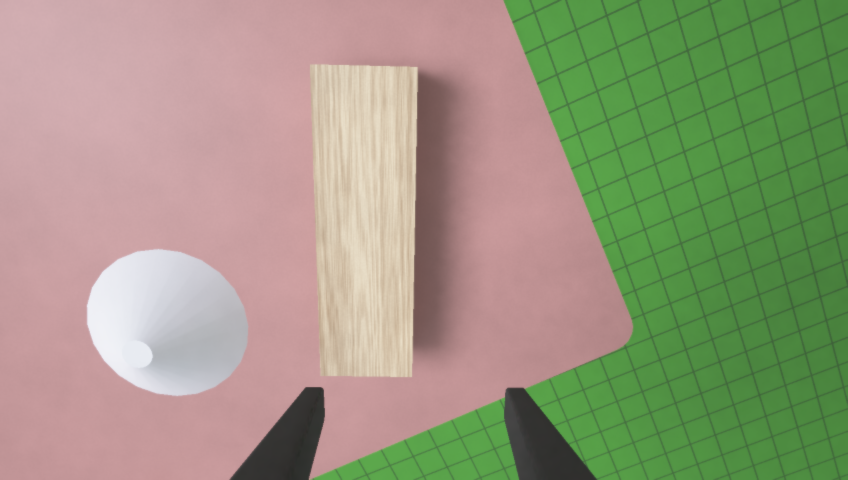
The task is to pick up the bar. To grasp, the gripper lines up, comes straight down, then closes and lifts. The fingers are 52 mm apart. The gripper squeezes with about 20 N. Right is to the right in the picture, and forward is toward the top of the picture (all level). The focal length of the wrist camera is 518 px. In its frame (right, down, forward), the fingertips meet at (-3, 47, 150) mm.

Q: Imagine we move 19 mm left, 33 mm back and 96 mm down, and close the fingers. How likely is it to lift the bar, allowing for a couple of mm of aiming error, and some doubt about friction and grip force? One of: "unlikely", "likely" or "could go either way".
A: could go either way
